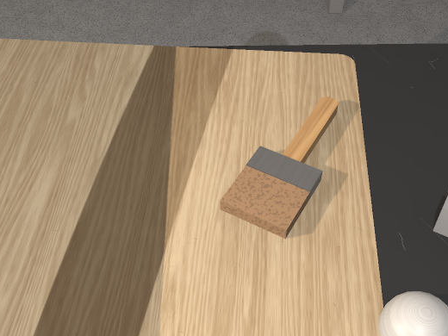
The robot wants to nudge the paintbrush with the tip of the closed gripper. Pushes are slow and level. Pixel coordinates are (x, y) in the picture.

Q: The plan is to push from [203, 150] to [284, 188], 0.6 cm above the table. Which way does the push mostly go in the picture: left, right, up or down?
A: right

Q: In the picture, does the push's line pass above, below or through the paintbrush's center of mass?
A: Below it

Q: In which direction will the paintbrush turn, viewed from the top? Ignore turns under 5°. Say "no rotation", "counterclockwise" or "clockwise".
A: counterclockwise
